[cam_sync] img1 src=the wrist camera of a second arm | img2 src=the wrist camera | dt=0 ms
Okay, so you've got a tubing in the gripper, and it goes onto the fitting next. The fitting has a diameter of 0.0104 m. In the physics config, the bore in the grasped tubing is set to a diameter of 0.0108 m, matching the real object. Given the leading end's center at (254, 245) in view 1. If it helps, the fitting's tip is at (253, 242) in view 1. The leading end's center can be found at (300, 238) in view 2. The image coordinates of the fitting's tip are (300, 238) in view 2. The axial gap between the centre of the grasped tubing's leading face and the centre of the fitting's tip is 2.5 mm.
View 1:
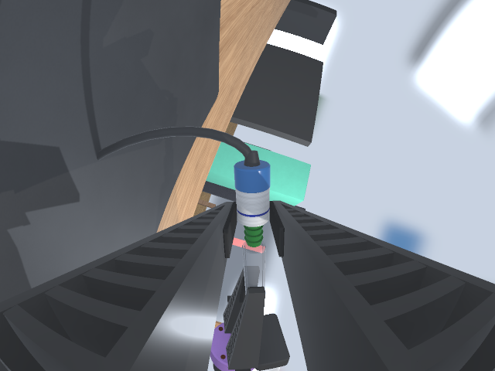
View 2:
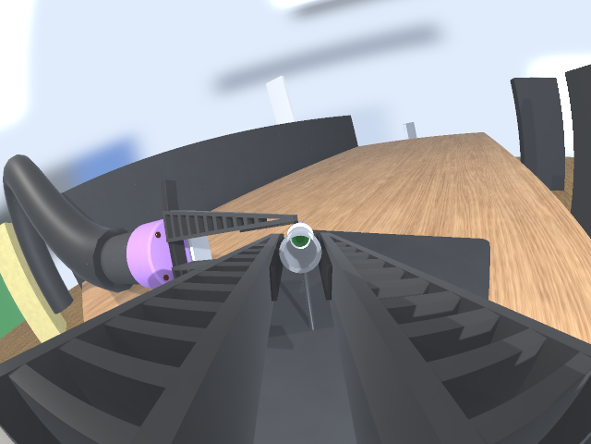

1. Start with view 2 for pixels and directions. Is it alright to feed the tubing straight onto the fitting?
Yes. It's lined up and straight, so guide it straight on.

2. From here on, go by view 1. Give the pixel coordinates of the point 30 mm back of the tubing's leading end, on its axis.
(254, 279)

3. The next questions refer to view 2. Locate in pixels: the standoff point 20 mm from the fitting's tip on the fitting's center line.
(300, 241)

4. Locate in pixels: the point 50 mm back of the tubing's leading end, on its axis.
(300, 250)

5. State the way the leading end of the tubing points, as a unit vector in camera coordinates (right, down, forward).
[-0.01, -0.03, 1.00]

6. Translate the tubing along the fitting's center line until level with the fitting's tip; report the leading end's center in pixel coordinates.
(300, 238)

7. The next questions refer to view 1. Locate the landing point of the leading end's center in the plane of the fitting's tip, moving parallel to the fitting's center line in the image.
(253, 242)
